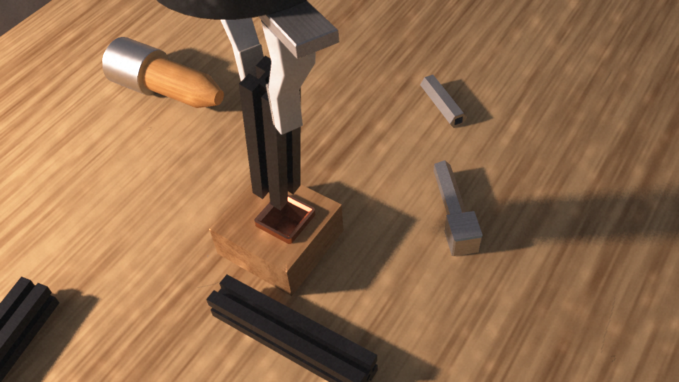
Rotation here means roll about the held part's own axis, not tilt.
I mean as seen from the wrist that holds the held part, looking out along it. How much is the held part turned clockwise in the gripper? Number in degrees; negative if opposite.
-26.4

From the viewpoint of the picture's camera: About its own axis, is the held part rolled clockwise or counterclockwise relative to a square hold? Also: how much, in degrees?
26.4 degrees counterclockwise

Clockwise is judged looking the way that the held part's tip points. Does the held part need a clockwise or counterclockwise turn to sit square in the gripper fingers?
Clockwise

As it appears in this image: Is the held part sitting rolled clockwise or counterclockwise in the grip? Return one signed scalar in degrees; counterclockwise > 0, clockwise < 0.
26.4
